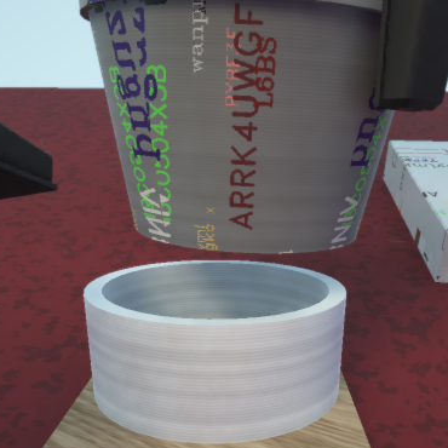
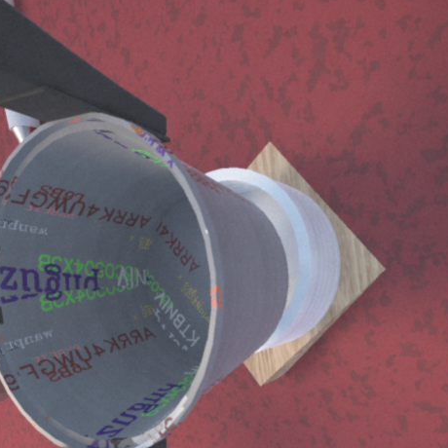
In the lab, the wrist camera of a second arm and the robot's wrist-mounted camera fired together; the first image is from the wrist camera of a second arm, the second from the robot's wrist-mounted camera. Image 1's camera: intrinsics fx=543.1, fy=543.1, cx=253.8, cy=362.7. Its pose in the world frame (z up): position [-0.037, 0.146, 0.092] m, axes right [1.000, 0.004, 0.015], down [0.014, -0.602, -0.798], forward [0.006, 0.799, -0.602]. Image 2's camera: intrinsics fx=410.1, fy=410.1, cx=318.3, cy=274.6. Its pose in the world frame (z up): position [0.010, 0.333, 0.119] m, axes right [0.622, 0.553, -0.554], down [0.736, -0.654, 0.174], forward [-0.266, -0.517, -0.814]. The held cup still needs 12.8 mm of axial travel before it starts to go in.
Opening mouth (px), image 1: [217, 285]
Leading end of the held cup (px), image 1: [246, 228]
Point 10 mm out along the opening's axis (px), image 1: [216, 241]
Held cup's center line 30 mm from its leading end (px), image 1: [252, 73]
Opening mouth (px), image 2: [224, 262]
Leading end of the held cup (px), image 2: [211, 277]
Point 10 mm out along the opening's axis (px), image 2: [203, 261]
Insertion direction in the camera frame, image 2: [0.39, 0.00, 0.92]
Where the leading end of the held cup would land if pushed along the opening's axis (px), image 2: [238, 276]
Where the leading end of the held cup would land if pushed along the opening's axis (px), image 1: [245, 285]
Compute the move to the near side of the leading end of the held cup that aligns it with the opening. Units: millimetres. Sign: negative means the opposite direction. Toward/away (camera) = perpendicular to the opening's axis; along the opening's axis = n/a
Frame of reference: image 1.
0
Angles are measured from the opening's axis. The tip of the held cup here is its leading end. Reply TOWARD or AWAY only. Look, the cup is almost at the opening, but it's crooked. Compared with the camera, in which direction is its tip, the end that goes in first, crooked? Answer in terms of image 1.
AWAY
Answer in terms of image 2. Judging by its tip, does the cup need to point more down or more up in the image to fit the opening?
down
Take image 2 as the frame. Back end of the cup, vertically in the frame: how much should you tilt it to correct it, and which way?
2.8°, up
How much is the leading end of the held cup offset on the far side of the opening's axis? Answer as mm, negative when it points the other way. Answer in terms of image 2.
-5
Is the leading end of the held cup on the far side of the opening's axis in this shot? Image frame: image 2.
No
